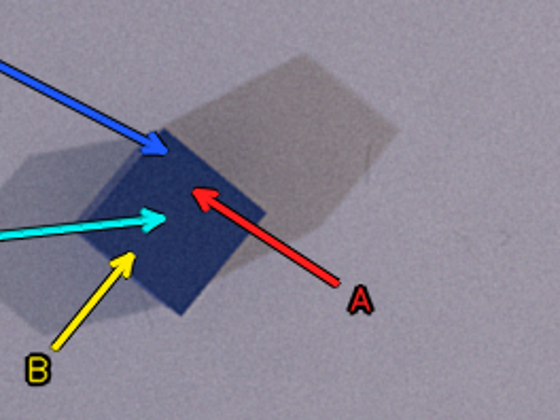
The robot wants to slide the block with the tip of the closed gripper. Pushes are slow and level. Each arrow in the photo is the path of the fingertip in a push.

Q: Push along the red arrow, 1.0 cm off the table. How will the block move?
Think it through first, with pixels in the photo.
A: The push goes from (336, 283) to (196, 191).
In the photo, it goes mostly left.
The center of mass is at (163, 220).
The push's line passes above the center of mass.
Pushing left, above the center of mass, turns it counterclockwise.
Answer: It slides, and turns counterclockwise by about 40° (seen from above).
